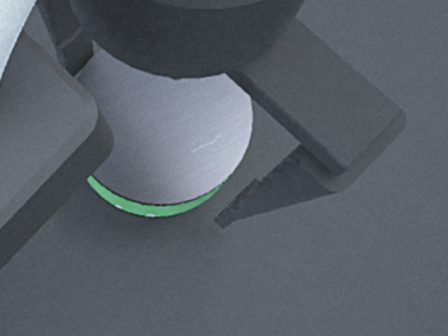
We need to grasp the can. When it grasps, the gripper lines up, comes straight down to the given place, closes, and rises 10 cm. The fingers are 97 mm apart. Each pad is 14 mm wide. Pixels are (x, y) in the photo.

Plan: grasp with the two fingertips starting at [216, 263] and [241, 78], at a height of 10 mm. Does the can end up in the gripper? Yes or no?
No
